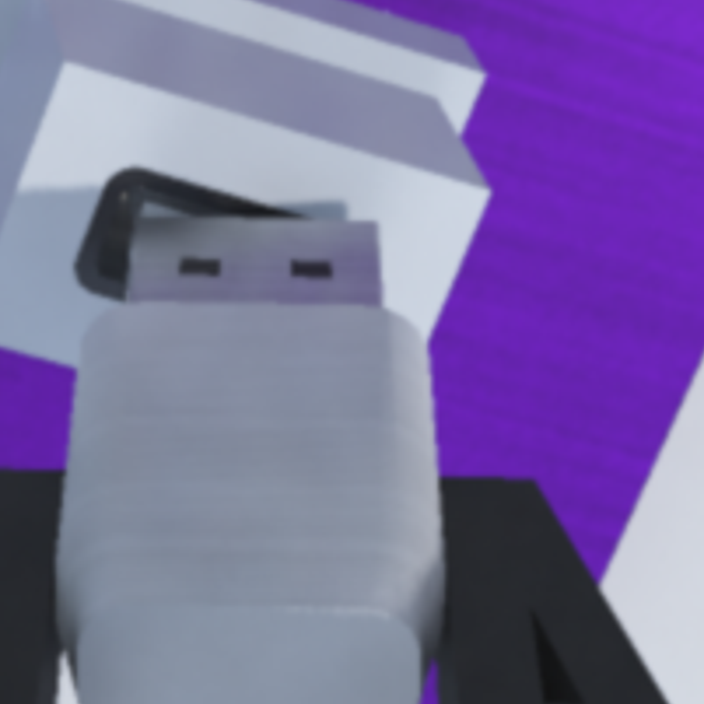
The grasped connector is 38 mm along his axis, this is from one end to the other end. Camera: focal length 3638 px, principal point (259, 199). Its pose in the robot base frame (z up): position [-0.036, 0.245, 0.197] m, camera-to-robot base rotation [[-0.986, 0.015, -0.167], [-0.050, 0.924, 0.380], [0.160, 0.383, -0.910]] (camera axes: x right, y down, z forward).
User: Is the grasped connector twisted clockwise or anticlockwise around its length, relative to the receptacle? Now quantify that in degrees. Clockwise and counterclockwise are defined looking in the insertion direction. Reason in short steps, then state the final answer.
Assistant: Across its tip, its midline runs from (133, 255) to (378, 259)
Matched to the receptacle, that would run from (140, 217) to (369, 297)
So it's rolled about 20° anticlockwise
Final answer: 20° anticlockwise

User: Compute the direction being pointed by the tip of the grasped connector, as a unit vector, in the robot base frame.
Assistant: [-0.16, -0.05, -0.99]

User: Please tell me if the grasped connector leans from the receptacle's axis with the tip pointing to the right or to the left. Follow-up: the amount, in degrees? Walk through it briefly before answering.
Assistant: Tip at (255, 257)
30 mm back along its center line: (250, 577)
If it were straight, that would be at (370, 545)
The difference has a component of 124.2 px to the left
At about 24.15 px/mm, that's 124.2 / 24.15 = 5.1 mm
Its tail end leans asin(5.1 / 30) = 10° that way, so its tip points to the right
Final answer: 10° right

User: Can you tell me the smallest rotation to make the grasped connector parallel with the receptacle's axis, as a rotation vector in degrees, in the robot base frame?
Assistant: [3, -9, 0]

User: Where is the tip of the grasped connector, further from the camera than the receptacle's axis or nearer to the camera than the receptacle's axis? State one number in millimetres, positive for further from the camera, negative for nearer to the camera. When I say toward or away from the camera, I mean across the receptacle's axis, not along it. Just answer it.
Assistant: -0.3

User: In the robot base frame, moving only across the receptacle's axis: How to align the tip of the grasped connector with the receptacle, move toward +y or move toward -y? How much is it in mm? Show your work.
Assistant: Move to the right ≈ -1.4 mm, along [-0.93, -0.38, 0.00]
Move further from the camera ≈ 0.3 mm, along [-0.38, 0.93, 0.00]
y: -1.4 × -0.38 + 0.3 × 0.93 = 0.8 mm
Final answer: 0.8 mm +y

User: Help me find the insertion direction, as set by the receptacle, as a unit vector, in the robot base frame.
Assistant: [0.00, 0.00, -1.00]
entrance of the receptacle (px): (227, 262)
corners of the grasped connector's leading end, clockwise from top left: (133, 213), (379, 218), (377, 300), (133, 296)
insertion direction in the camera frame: [-0.16, -0.38, 0.91]
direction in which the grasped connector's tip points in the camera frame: [0.01, -0.43, 0.90]
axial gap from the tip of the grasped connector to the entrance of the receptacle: 1.2 mm
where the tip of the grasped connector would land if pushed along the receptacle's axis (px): (251, 247)
